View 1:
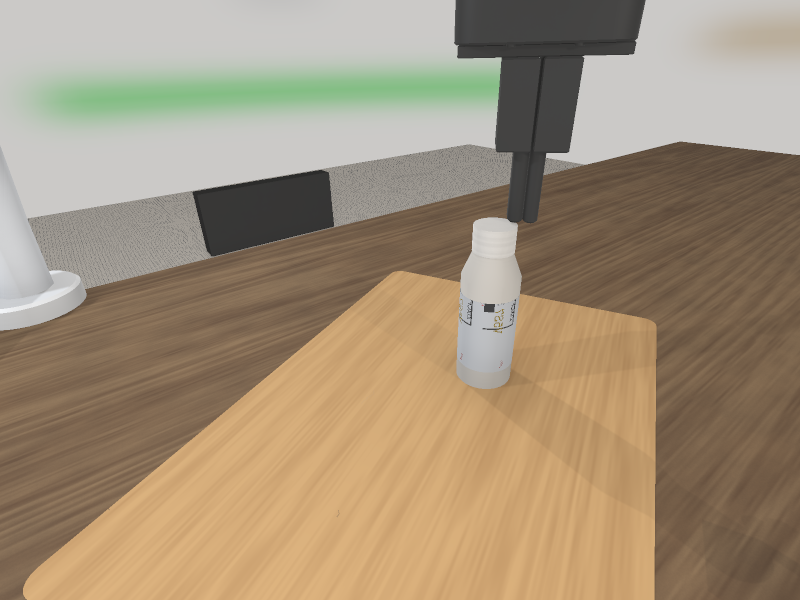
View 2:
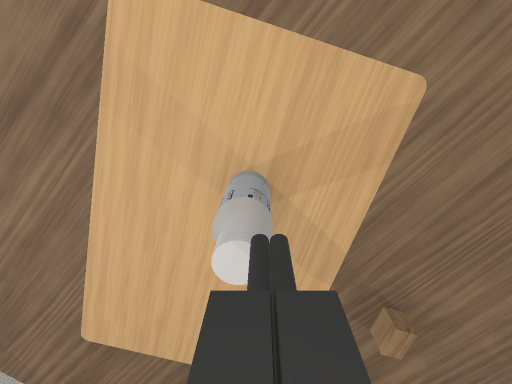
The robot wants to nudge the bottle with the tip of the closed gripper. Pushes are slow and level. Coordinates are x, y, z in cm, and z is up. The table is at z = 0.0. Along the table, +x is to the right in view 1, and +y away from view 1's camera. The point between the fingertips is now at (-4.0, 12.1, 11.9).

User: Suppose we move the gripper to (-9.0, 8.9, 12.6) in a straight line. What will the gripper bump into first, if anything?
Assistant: Nothing

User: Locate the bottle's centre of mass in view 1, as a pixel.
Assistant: (487, 312)
